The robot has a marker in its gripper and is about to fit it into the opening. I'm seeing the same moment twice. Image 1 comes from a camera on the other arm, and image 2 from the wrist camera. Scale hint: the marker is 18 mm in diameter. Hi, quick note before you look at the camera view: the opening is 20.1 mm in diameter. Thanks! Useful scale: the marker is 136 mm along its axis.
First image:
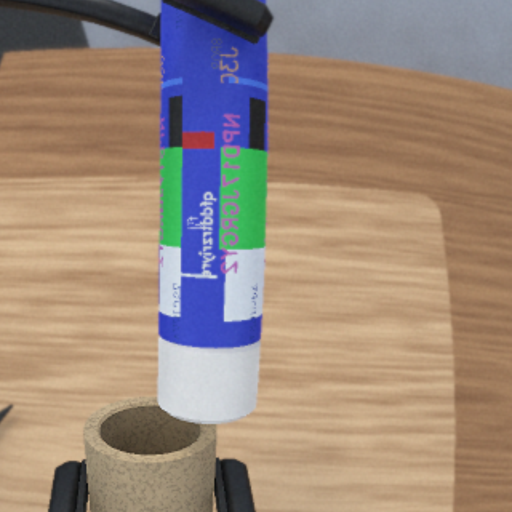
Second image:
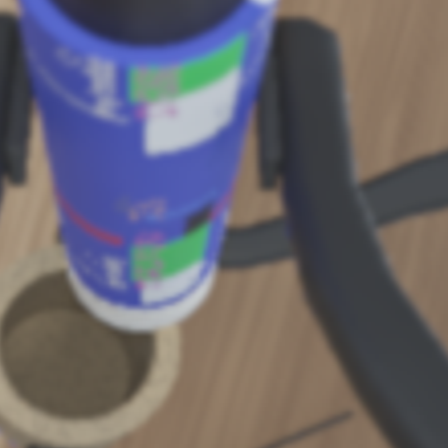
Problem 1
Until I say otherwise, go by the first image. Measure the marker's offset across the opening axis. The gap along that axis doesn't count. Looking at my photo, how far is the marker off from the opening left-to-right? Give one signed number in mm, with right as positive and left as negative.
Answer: +11 mm
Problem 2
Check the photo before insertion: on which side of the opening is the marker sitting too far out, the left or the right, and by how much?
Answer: The right, 11 mm
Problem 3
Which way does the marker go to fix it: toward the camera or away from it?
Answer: Away from the camera, 6 mm.
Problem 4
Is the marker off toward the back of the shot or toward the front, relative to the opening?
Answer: Toward the front
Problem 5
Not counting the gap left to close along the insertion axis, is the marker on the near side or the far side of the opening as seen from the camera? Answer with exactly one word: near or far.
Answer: near
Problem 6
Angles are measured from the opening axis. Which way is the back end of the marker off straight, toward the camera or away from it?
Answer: Away from the camera, by 5.7°.
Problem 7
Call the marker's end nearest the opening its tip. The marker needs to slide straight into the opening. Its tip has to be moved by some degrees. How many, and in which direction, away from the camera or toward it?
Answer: 5.7 degrees, away from the camera.
